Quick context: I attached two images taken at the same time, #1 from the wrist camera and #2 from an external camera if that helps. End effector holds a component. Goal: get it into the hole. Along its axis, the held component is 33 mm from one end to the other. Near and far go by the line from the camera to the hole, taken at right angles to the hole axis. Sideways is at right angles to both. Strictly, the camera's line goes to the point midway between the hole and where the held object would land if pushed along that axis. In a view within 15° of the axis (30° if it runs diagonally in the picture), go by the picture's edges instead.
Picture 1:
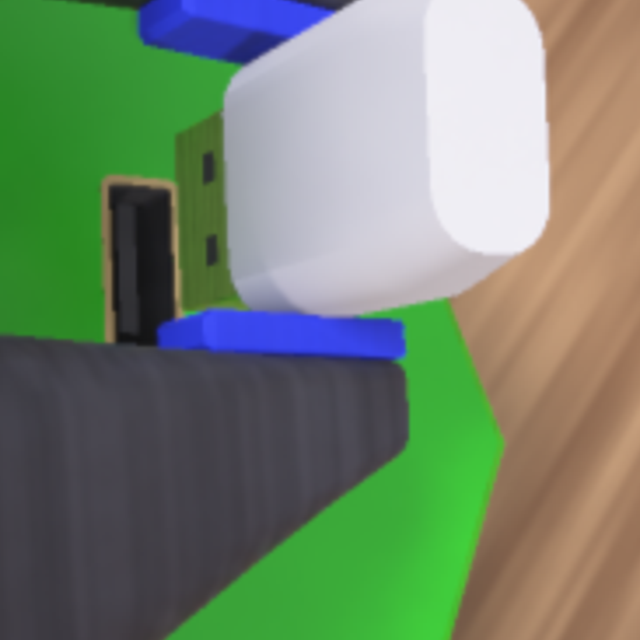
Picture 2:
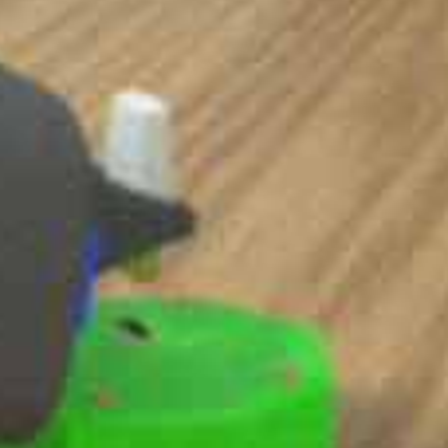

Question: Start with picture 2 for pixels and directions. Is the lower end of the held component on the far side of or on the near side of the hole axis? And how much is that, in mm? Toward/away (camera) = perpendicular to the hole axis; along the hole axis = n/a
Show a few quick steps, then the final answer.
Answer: Picture 2: tip at (134,274), hole at (133,327)
Picture 1: tip at (207,224), hole at (143,267)
Let g be the gap along the axis, d the offset away from picture 2's camera, and s the offset to the right in picture 2
s ≈ 0.2 mm
In picture 2 it looks 10.1 mm out along the axis: 0.95 g + 0.31 d = 10.1
In picture 1 it looks -0.7 mm across the axis (down is positive): -0.63 d + 0.78 s = -0.7
Solving: g = 10.2 mm, d = 1.4 mm
Answer: far side, 1.4 mm
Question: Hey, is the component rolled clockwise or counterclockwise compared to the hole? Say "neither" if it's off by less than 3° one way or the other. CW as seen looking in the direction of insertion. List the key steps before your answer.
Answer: Across its tip, its midline runs from (124,275) to (145,272)
Matched to the hole, that would run from (123,275) to (145,272)
So it's rolled about 1° counterclockwise
Answer: neither
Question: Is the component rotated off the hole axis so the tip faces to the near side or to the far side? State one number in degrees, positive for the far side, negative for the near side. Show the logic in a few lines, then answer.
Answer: If it were straight, the component would be seen about 73° from end-on
It's seen about 70° from end-on
Its tail end leans 73 - 70 = 3° to the near side, so its tip points to the far side
Answer: +3
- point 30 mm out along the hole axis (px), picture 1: (336,174)
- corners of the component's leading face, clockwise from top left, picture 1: (172,133), (234,139), (241,312), (179,311)
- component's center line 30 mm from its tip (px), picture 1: (450,132)
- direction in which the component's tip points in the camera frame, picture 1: [-0.57, 0.03, 0.82]
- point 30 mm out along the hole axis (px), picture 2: (134,174)
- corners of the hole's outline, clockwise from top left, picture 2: (108,320), (131,317), (158,335), (134,339)
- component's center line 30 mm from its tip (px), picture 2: (140,120)
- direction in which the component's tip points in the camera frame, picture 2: [0.00, 0.89, 0.46]
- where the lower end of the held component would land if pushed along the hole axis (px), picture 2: (134,325)
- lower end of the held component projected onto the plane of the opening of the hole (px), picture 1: (152,251)
